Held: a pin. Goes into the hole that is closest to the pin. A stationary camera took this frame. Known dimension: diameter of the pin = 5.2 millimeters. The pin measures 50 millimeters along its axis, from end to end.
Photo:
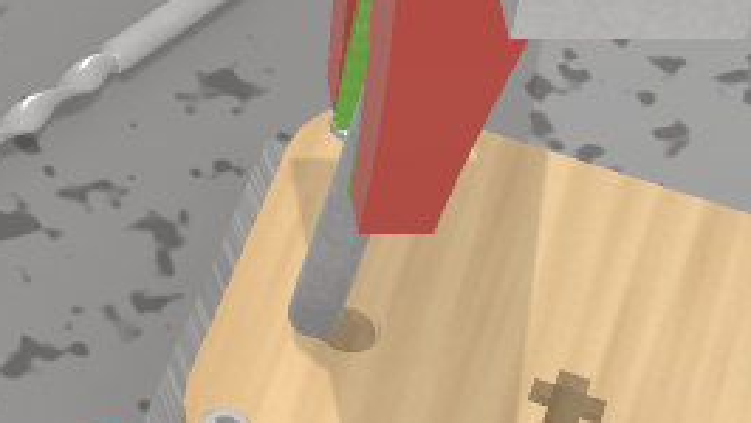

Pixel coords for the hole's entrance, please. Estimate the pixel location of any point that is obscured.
[347, 326]
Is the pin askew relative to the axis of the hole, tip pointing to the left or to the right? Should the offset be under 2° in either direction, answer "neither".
Left
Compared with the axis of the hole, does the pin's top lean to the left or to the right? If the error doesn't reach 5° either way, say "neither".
neither
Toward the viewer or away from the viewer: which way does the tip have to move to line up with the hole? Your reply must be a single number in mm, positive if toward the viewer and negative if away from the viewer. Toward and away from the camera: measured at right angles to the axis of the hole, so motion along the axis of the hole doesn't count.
-2
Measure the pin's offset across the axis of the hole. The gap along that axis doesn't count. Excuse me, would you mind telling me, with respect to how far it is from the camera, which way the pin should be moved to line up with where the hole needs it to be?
Farther from the camera
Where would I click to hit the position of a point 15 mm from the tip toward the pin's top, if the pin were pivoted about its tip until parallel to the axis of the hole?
[333, 217]
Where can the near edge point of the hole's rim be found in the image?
[343, 347]
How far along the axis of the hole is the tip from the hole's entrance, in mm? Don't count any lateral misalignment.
3 mm
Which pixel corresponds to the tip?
[312, 316]
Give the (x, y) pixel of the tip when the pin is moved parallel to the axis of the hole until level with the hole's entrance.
[309, 333]
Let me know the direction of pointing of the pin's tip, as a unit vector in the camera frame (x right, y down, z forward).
[0.00, 0.60, 0.80]
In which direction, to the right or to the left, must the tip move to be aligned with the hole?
Right
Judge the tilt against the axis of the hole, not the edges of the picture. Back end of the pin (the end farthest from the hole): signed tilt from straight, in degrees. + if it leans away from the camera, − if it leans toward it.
-10°
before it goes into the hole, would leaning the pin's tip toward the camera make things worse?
no
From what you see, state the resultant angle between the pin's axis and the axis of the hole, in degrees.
11
